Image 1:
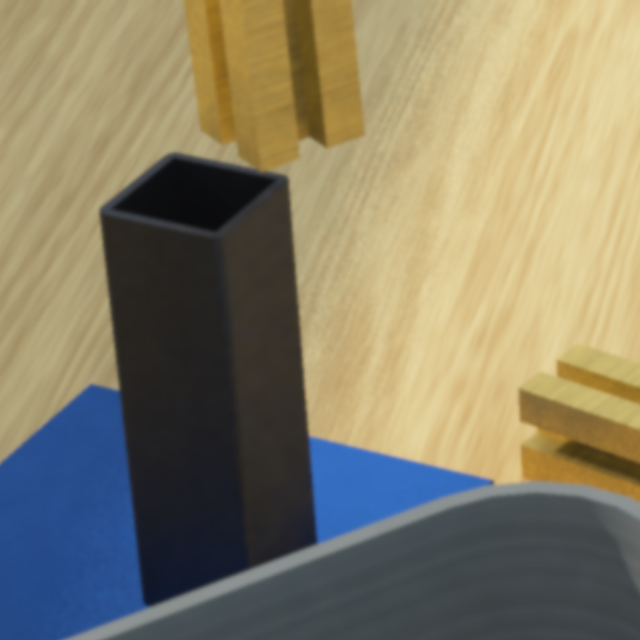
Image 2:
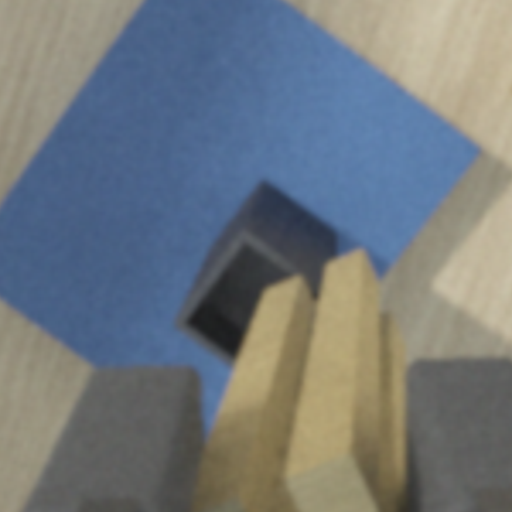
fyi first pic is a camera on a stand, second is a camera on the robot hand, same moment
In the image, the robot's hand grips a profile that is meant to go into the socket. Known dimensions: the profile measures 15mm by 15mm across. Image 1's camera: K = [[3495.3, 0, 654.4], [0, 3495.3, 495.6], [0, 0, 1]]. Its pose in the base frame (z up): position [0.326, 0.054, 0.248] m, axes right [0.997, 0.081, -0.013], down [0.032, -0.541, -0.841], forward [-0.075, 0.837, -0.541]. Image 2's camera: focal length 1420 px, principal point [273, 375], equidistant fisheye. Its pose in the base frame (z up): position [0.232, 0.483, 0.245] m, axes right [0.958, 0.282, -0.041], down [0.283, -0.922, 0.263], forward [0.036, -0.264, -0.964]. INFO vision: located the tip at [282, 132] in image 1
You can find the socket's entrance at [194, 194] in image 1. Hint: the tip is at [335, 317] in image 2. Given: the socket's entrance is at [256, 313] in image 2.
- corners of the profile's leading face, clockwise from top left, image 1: [200, 130], [302, 95], [365, 135], [261, 172]
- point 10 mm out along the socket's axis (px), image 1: [187, 122]
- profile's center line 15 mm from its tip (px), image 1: [269, 23]
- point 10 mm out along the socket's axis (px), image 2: [252, 328]
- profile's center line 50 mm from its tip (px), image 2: [321, 418]
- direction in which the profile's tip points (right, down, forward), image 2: [0.07, -0.26, 0.96]
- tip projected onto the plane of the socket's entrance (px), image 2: [335, 306]
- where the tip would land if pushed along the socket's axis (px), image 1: [286, 180]
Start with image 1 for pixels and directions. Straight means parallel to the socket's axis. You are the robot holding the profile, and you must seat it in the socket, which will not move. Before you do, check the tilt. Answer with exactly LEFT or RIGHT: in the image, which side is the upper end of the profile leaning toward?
LEFT
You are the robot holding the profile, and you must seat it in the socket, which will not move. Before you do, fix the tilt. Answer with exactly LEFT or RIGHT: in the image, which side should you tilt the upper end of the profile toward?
RIGHT
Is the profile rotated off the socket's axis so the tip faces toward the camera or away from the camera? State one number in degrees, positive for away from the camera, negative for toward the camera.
-0.3
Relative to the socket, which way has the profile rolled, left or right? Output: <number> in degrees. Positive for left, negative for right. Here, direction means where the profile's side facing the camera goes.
29.3
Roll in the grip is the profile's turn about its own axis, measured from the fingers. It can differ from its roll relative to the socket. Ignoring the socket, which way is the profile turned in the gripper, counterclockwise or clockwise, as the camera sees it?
It's turned counterclockwise in the gripper.
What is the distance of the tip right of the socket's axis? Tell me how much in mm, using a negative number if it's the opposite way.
12
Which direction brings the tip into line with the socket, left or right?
left
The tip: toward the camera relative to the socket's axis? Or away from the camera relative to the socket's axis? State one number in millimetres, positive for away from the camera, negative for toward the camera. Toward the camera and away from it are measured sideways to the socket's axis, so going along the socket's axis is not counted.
2
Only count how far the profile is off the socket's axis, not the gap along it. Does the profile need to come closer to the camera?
Yes.
